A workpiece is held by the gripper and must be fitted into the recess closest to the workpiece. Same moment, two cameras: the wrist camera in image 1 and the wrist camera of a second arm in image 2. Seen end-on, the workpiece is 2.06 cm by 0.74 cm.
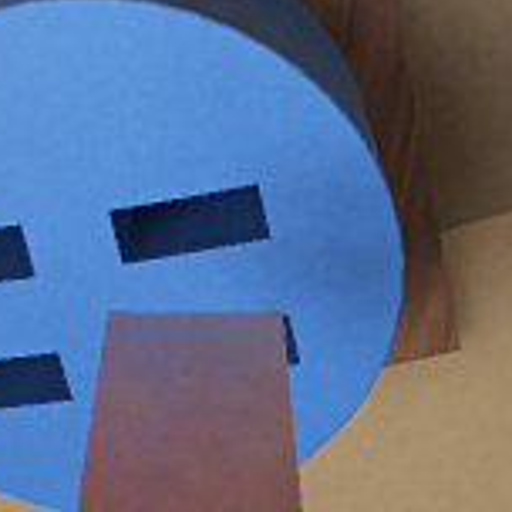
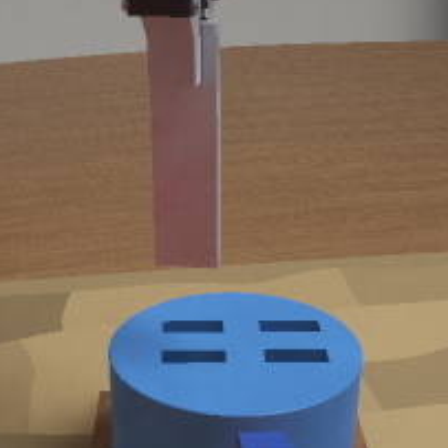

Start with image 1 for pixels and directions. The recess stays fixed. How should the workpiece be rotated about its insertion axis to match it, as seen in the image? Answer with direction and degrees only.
counterclockwise 11.8 degrees

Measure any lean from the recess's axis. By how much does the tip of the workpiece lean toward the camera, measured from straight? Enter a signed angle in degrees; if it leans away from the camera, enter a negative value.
2.9°

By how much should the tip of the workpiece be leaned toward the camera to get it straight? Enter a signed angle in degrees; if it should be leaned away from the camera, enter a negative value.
-2.9°

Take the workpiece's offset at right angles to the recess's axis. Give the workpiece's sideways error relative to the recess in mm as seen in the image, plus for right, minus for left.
+1.9 mm

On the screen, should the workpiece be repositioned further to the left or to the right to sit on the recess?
It should be repositioned further to the left.

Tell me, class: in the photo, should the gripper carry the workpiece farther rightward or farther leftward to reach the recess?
It should carry it farther leftward.
